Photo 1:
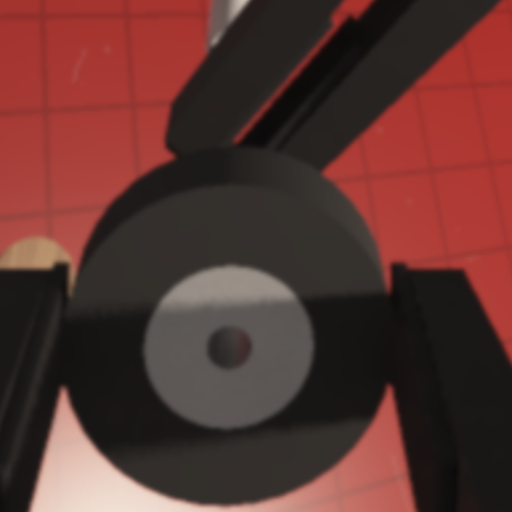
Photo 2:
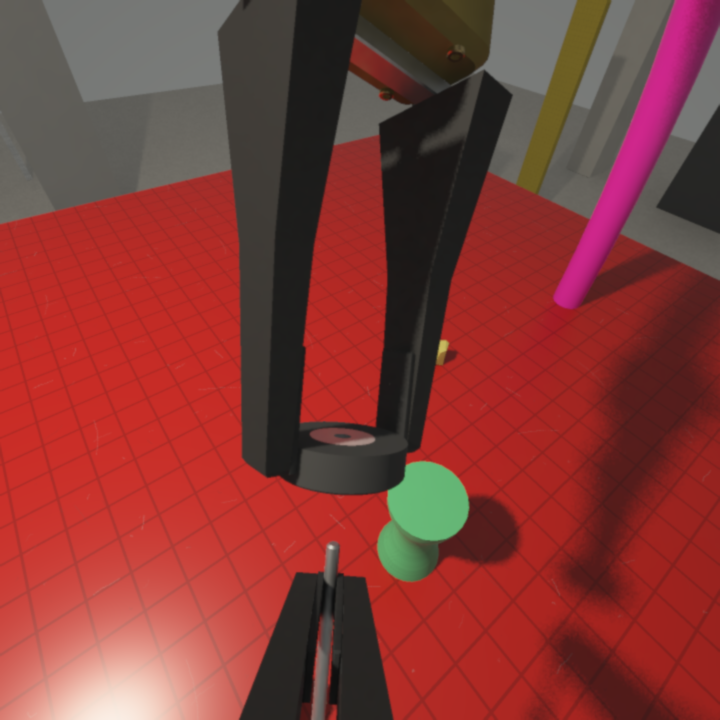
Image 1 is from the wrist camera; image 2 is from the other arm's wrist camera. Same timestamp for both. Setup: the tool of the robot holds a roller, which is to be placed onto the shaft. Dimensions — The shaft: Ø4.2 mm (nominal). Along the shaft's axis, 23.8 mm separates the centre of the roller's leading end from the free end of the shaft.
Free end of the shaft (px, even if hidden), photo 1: [218, 212]
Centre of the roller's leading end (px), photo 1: [230, 293]
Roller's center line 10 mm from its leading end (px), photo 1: [229, 346]
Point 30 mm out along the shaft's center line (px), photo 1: [210, 345]
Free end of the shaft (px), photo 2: [333, 543]
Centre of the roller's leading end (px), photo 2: [339, 470]
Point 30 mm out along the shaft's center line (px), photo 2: [342, 446]
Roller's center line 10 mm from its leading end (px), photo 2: [342, 436]
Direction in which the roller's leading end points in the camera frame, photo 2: [-0.09, 0.99, 0.06]
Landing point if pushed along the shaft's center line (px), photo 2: [332, 549]
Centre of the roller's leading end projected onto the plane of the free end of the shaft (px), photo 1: [233, 195]
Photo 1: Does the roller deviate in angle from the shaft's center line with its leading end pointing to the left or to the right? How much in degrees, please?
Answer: 0.0°
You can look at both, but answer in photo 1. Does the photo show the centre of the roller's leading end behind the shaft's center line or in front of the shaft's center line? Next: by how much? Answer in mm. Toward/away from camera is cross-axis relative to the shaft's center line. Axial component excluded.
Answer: In front, 2.5 mm
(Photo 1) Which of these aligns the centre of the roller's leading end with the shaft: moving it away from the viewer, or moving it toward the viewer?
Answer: Away
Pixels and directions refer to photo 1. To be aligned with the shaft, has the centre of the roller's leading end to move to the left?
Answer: Yes
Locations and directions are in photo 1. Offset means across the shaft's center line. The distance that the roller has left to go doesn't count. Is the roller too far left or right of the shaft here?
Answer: right
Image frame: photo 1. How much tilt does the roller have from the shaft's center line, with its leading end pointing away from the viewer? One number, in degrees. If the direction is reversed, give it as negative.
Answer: 0.0
